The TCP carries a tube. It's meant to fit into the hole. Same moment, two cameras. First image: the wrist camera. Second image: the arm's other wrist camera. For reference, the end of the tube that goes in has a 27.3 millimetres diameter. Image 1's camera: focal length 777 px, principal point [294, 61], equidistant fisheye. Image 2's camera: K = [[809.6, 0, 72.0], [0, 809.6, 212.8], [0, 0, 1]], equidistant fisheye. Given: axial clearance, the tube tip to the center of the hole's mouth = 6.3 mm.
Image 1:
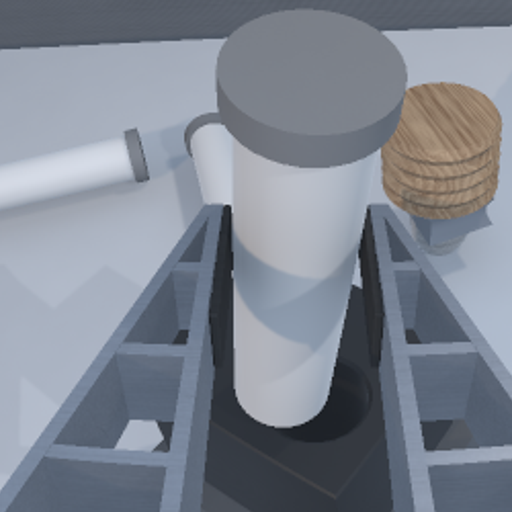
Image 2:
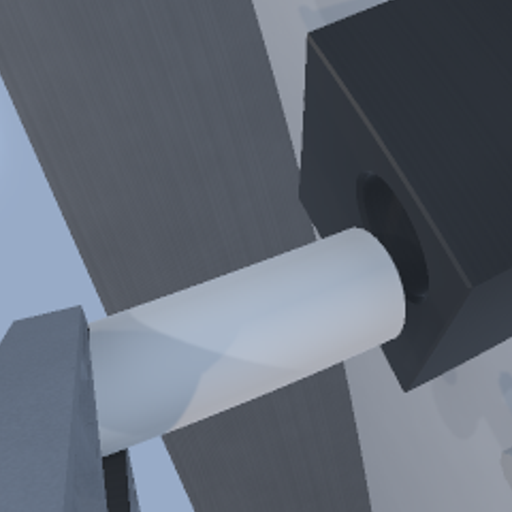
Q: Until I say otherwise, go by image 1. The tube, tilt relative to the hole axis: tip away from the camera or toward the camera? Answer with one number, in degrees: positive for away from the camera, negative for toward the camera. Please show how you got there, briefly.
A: Tip at [281, 386]
50 mm back along its center line: [290, 296]
If it were straight, that would be at [258, 273]
The difference has a component of 24.5 px toward the camera
At about 3.05 px/mm, that's 24.5 / 3.05 = 8.0 mm
Its rear end leans asin(8.0 / 50) = 9° that way, so its tip points away from the camera
Final answer: 9
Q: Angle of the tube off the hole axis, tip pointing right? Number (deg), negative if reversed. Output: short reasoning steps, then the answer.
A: Tip at [281, 386]
50 mm back along its center line: [290, 296]
If it were straight, that would be at [258, 273]
The difference has a component of 28.1 px right
At about 4.15 px/mm, that's 28.1 / 4.15 = 6.8 mm
Its rear end leans asin(6.8 / 50) = 8° that way, so its tip points left
Final answer: -8
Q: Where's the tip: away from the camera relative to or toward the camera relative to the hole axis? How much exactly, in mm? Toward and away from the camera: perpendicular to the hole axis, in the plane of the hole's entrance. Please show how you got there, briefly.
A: Image 1: tip at [281, 386], hole at [316, 397]
Image 2: tip at [373, 282], hole at [390, 237]
Let g be the gap along the axis, d the offset away from image 1's camera, and s the offset to the right in image 1
s ≈ -9.4 mm
In image 1 it looks 4.7 mm out along the axis: 0.55 g + 0.84 d + 0.03 s = 4.7
In image 2 it looks 7.9 mm out along the axis: 0.95 g + 0.29 d - 0.14 s = 7.9
Solving: g = 6.4 mm, d = 1.7 mm
Final answer: Away, 1.7 mm
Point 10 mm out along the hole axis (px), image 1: [313, 378]
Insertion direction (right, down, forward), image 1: [0.10, 0.84, 0.53]
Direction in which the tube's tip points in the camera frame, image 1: [-0.06, 0.76, 0.65]
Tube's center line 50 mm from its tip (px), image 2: [177, 359]
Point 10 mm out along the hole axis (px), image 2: [352, 255]
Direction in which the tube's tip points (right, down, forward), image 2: [0.94, -0.30, 0.17]
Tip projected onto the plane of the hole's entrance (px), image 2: [397, 271]
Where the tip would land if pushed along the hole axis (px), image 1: [284, 397]
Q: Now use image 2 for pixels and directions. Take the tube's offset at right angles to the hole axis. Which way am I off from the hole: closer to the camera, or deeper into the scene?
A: Deeper into the scene.
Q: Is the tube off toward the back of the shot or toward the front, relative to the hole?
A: Toward the back
